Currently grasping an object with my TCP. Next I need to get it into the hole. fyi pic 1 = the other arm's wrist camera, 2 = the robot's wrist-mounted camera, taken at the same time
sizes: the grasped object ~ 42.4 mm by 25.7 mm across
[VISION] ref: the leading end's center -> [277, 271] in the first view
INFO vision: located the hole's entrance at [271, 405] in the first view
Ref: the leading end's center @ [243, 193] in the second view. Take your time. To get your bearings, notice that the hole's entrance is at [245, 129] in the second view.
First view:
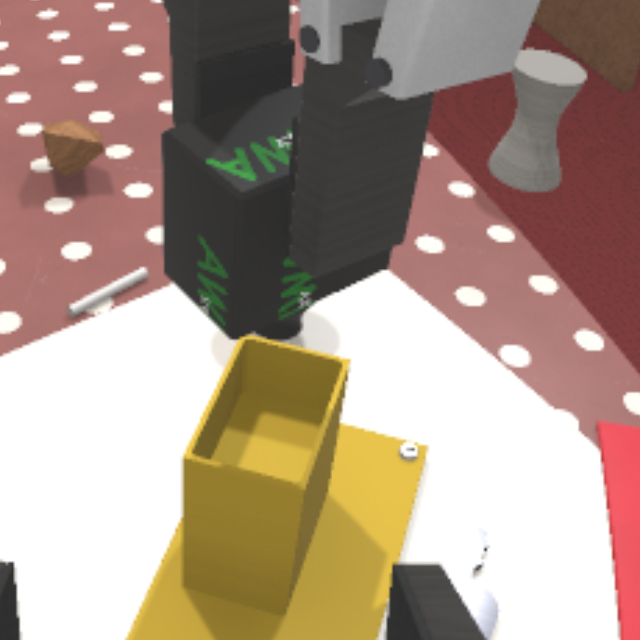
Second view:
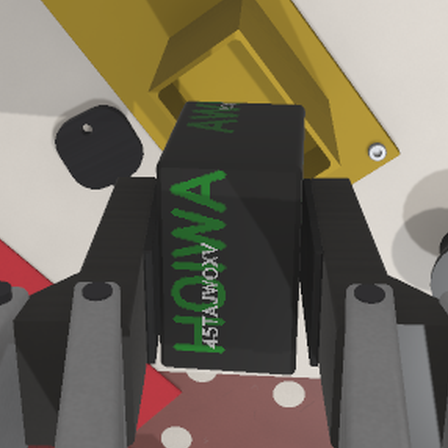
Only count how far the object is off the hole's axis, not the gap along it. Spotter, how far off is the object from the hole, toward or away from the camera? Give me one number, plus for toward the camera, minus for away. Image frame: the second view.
+1.0 mm
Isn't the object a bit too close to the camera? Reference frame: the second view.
Yes
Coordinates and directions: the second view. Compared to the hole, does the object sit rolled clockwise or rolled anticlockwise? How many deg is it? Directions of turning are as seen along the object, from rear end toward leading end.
36.3° clockwise
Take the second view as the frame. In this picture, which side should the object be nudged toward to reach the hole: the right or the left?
It should be nudged toward the left.
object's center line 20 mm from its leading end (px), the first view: [284, 196]
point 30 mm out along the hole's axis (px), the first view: [279, 310]
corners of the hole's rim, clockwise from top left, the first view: [245, 337], [343, 361], [300, 484], [190, 454]
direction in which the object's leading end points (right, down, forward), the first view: [0.00, 0.58, 0.81]
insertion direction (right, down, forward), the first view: [0.00, 0.63, 0.78]
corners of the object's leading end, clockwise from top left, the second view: [189, 104], [300, 107], [295, 278], [190, 273]
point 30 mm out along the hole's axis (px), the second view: [241, 176]
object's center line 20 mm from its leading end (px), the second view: [235, 233]
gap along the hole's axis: 41.1 mm
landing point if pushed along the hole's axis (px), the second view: [247, 126]
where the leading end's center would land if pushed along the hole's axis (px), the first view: [266, 405]
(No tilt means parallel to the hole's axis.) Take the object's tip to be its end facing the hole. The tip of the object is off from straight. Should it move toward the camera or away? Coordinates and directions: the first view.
toward
